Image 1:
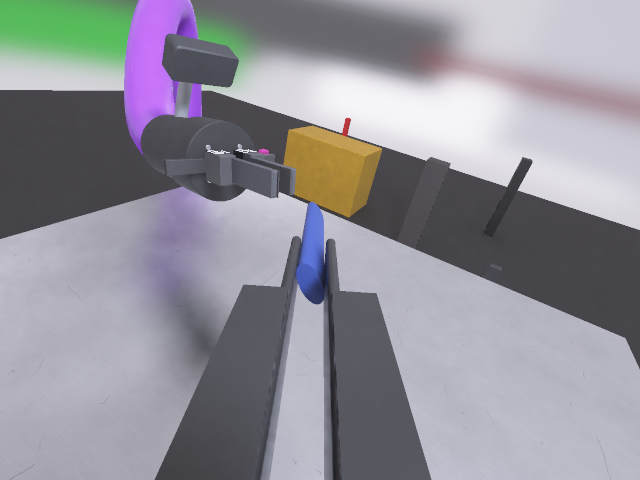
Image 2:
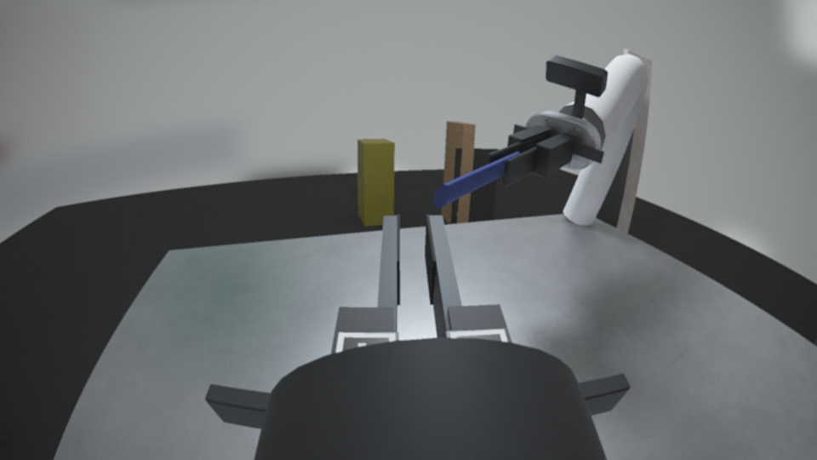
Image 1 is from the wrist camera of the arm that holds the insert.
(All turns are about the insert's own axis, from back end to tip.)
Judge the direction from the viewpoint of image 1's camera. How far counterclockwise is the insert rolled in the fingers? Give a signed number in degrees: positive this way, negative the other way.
25
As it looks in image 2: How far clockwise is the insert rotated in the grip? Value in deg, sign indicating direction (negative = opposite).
25
